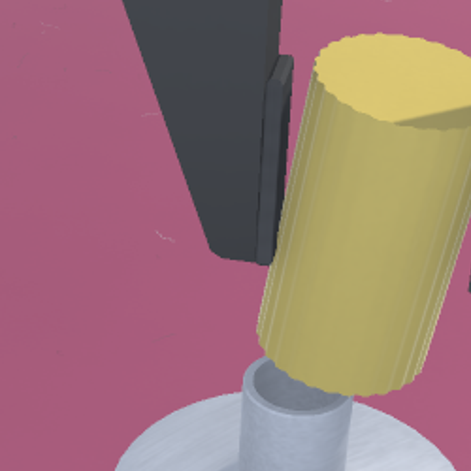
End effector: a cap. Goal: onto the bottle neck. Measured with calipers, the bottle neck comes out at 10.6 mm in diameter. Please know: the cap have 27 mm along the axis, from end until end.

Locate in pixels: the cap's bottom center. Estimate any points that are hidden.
(340, 341)

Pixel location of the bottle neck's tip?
(298, 382)

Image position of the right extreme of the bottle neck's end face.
(354, 387)

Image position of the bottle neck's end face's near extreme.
(294, 416)

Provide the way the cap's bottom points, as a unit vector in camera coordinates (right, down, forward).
[-0.10, 0.75, 0.65]

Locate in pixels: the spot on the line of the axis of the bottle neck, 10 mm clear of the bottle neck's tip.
(306, 295)

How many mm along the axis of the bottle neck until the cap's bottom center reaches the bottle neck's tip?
4.6 mm

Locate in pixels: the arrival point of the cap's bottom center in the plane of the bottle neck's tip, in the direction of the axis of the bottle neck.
(336, 380)

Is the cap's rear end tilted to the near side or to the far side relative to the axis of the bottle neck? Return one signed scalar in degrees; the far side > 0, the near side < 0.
-1

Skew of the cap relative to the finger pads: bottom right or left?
Left

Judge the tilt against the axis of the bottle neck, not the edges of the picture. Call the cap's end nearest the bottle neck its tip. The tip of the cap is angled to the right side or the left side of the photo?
It is angled to the left side.

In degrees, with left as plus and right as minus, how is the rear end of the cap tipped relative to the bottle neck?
-7°

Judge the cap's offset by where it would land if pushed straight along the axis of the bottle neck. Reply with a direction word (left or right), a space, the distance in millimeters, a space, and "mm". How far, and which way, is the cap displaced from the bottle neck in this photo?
right 3.5 mm
